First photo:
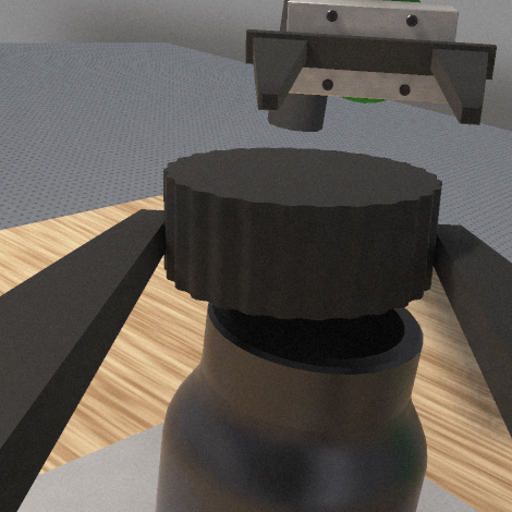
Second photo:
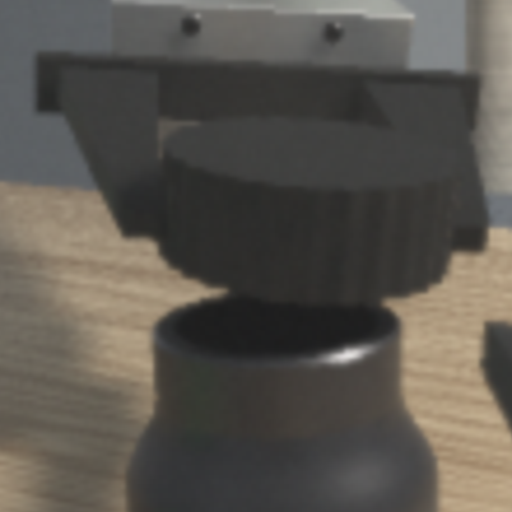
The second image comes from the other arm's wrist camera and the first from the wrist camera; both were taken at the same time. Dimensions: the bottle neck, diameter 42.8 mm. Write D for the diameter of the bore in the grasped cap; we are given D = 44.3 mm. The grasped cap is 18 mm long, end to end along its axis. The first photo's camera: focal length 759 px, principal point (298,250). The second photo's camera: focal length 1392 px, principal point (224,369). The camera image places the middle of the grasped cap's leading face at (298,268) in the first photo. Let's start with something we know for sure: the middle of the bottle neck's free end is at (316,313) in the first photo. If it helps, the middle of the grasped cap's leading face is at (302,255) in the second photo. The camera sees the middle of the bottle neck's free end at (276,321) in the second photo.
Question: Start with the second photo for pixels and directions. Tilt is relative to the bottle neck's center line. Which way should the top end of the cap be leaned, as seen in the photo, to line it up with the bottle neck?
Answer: Left
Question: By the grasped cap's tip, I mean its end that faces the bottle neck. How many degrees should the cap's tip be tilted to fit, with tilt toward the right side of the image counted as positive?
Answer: 6°
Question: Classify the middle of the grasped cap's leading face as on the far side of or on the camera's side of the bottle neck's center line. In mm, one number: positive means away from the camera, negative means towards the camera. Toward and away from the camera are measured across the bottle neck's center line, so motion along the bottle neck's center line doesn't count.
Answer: 4
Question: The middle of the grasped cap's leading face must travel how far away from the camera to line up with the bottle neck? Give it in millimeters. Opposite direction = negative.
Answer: -4
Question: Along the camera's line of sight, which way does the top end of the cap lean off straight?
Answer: Toward the camera
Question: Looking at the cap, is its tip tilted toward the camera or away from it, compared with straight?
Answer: away
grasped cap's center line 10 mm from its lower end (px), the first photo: (301,216)
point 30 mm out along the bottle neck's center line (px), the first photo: (341,166)
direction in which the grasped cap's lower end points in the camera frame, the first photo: [-0.05, 0.95, 0.30]
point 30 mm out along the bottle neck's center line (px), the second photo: (270,145)
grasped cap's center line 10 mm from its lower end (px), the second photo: (307,198)
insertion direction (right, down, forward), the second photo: [0.04, 0.94, 0.33]
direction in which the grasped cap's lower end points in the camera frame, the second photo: [-0.06, 0.92, 0.38]
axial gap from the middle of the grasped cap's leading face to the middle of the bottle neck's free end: 10 mm
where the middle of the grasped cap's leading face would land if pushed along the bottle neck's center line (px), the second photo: (304,314)
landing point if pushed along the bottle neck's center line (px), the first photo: (290,317)
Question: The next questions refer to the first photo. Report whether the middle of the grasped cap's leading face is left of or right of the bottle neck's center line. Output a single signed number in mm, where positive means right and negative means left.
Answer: -5
